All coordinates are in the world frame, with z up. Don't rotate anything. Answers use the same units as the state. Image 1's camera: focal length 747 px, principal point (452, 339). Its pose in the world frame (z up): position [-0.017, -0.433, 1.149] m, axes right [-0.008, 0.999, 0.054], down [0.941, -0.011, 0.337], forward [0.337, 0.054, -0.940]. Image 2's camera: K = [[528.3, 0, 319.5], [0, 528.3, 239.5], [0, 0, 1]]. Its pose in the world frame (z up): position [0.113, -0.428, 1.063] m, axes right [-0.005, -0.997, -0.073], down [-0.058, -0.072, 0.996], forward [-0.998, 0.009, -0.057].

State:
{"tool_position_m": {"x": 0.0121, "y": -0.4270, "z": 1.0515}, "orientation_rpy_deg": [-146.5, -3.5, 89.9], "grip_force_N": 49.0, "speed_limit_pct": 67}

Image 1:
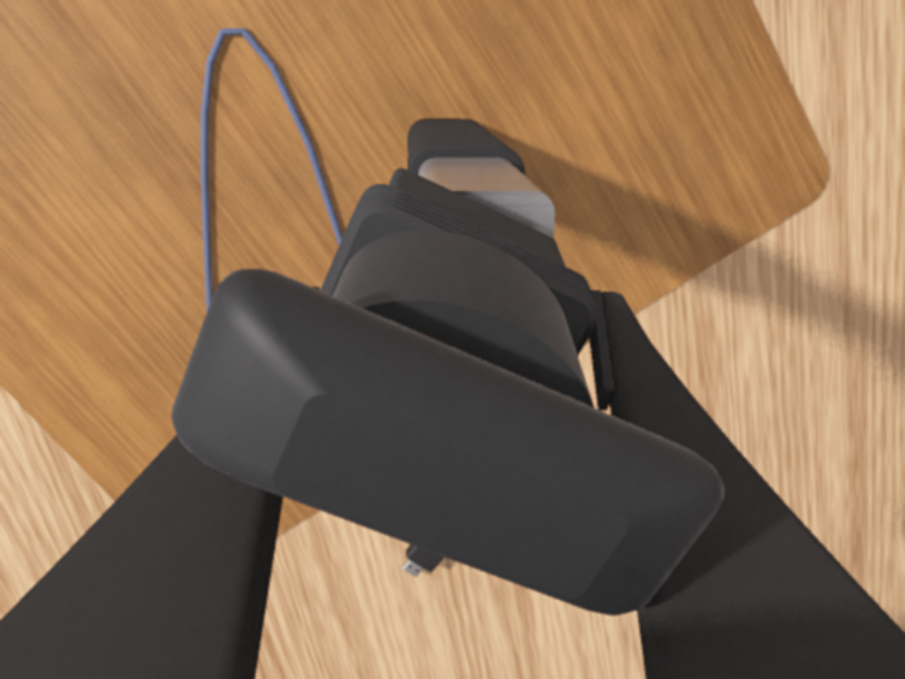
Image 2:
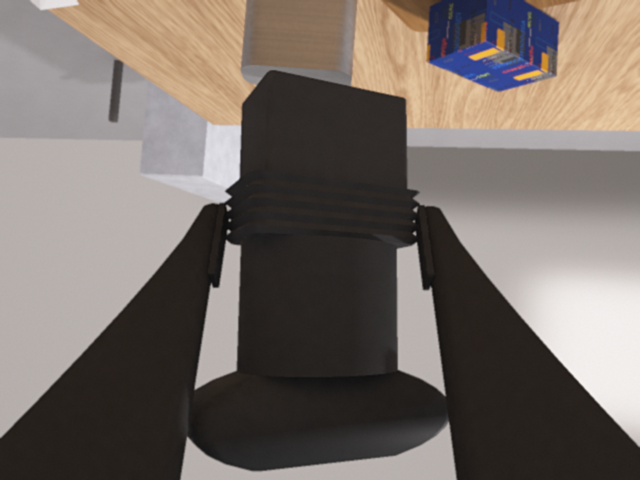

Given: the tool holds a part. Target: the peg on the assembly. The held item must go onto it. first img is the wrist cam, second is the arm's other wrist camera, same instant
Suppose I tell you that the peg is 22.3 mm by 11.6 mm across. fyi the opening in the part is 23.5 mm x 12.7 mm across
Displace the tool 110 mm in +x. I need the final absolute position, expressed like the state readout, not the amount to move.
{"x": 0.1221, "y": -0.4270, "z": 1.0515}
